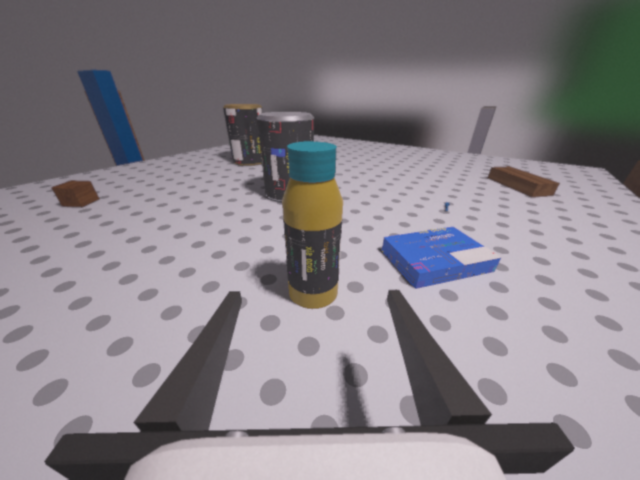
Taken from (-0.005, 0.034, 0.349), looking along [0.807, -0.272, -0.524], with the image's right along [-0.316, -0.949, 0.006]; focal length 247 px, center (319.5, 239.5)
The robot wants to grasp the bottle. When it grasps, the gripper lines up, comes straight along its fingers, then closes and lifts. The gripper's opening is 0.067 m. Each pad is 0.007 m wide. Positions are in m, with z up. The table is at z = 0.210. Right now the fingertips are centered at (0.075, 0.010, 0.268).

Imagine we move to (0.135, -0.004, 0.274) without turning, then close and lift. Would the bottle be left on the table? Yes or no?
No

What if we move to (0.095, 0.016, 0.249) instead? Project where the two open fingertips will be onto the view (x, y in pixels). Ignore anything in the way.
(233, 298) and (353, 297)
